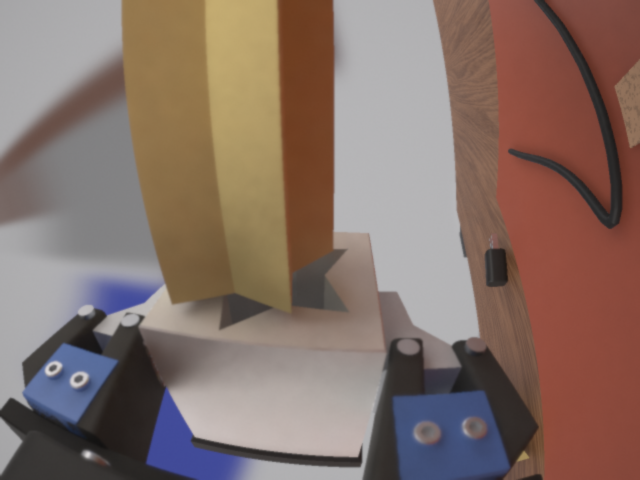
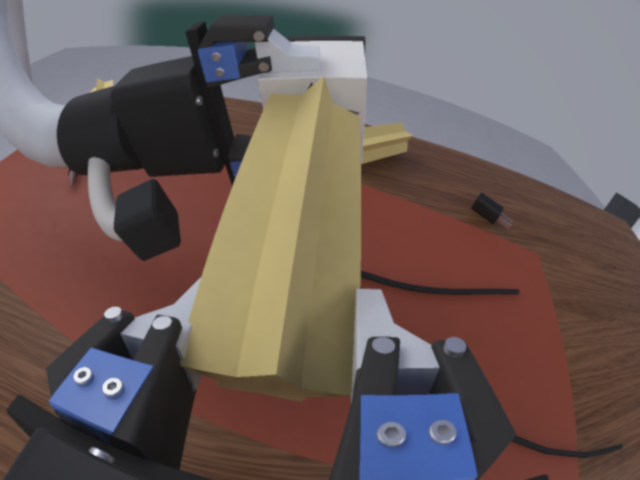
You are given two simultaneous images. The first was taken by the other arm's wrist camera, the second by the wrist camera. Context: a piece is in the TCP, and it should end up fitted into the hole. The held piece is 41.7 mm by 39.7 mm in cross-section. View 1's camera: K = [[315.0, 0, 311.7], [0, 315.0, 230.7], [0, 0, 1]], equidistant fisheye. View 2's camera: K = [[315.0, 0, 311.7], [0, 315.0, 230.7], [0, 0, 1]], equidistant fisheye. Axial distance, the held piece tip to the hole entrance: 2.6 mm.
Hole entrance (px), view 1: (273, 272)
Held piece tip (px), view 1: (247, 262)
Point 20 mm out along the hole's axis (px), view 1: (268, 196)
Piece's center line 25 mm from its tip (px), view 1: (236, 163)
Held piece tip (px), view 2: (312, 116)
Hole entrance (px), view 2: (314, 123)
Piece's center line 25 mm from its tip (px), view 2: (305, 148)
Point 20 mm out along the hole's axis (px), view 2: (310, 149)
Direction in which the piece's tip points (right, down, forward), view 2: [0.10, -0.79, 0.60]
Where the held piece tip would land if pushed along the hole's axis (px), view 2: (312, 113)
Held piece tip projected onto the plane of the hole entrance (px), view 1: (249, 271)
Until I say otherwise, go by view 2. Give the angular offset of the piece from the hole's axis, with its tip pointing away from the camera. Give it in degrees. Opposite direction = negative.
+1
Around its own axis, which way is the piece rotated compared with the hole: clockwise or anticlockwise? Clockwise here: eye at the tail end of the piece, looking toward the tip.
Clockwise
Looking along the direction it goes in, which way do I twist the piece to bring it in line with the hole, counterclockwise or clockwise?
Twist it 17° counterclockwise.
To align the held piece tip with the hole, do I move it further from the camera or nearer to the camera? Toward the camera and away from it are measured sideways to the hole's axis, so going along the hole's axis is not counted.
Further
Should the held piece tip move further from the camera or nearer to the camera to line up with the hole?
Further
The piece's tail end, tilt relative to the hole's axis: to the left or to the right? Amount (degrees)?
Left, 1°
